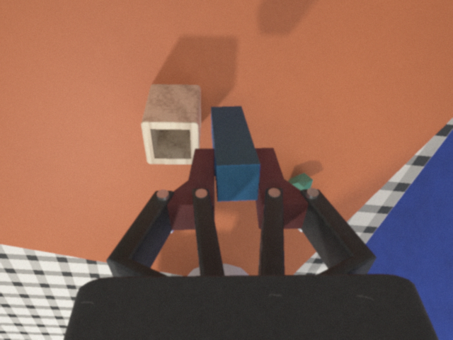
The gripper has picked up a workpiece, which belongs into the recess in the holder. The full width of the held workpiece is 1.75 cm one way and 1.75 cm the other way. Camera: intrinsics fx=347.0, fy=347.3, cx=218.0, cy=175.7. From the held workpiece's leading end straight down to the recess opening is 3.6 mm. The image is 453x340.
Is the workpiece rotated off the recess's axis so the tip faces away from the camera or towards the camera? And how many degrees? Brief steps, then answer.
If it were straight, the workpiece would be seen about 36° from end-on
It's seen about 22° from end-on
Its back end leans 36 - 22 = 14° towards the camera, so its tip points away from the camera
Answer: away, 14°
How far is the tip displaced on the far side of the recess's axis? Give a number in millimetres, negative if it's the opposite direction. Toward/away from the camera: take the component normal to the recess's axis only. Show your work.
Tip at [226, 120], recess at [171, 144]
Gap along the axis ≈ 3.6 mm
Pushed straight in, it lands at [226, 116]
Its miss has a component of 31.1 px towards the camera
Scale that way ≈ 1.31 px/mm
Offset = 31.1 / 1.31 = 23.7 mm
Answer: -23.7
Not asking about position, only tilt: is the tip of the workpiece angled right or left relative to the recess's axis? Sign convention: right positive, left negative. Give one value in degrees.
-1
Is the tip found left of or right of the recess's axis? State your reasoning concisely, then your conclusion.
Tip at [226, 120], recess at [171, 144]
Gap along the axis ≈ 3.6 mm
Pushed straight in, it lands at [226, 116]
Its miss has a component of 52.8 px right
Scale that way ≈ 1.64 px/mm
Offset = 52.8 / 1.64 = 32.2 mm
Answer: right
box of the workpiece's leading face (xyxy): [210, 105, 241, 134]
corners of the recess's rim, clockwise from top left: [150, 129], [190, 129], [191, 159], [154, 158]
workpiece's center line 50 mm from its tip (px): [233, 161]
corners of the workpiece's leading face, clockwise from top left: [210, 106], [241, 105], [240, 133], [211, 134]
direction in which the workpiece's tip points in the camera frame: [-0.05, -0.51, 0.86]
